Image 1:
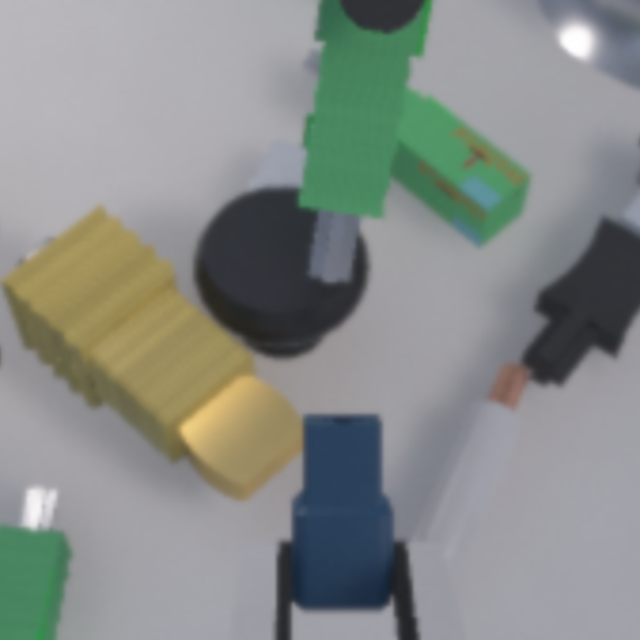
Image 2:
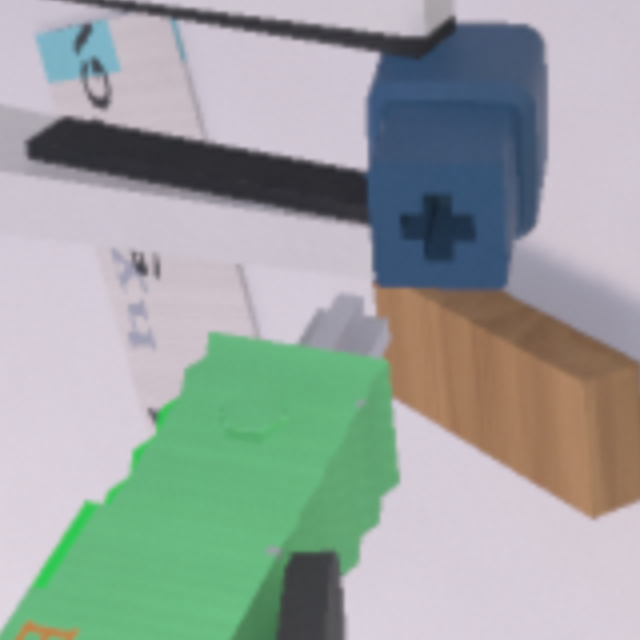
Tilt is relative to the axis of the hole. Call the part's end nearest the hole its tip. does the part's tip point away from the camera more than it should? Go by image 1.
yes

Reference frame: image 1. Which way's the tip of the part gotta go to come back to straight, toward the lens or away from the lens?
Toward

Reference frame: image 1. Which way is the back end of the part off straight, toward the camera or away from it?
Toward the camera, by 13°.

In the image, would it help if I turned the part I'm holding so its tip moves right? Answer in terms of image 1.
Yes

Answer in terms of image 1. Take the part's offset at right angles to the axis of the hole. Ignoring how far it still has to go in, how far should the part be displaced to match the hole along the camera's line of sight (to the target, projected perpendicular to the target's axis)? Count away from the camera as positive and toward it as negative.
+4 mm

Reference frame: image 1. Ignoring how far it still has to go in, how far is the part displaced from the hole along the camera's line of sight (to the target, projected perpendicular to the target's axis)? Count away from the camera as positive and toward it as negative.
-4 mm

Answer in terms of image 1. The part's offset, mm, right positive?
-2 mm
